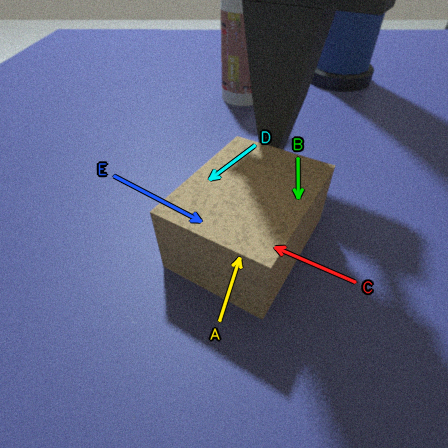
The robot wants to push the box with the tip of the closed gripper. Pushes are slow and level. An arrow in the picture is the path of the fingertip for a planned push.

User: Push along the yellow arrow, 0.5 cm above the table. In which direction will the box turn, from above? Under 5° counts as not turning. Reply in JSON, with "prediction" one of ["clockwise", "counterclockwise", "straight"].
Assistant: {"prediction": "straight"}
